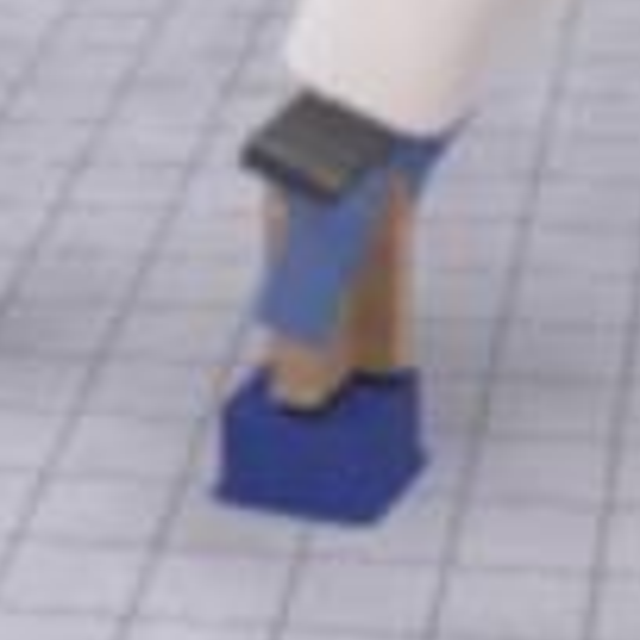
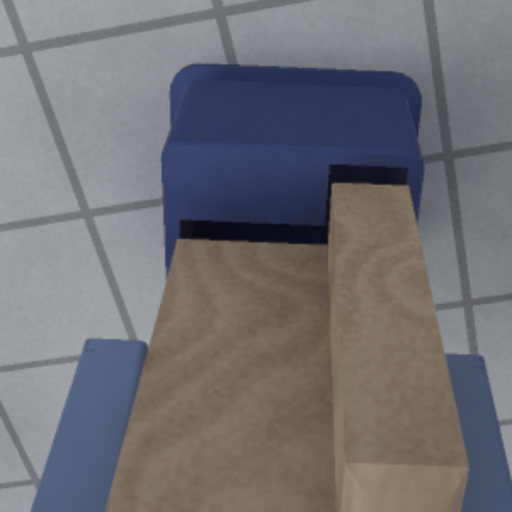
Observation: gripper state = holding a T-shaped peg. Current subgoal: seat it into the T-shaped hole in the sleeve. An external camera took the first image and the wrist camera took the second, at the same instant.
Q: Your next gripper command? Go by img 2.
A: It's lined up and straight, so push it straight in.
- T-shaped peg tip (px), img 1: (321, 379)
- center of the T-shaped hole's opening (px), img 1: (320, 389)
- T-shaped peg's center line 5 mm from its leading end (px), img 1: (321, 356)
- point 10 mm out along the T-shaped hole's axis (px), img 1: (319, 343)
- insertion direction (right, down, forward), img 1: [0.06, 0.88, 0.47]
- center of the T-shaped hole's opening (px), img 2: (288, 256)
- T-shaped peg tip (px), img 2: (288, 268)
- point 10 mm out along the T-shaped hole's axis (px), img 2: (286, 309)
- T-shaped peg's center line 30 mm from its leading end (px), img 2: (279, 476)
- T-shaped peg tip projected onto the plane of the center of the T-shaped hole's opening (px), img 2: (288, 258)
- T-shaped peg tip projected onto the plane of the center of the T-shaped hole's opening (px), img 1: (321, 389)
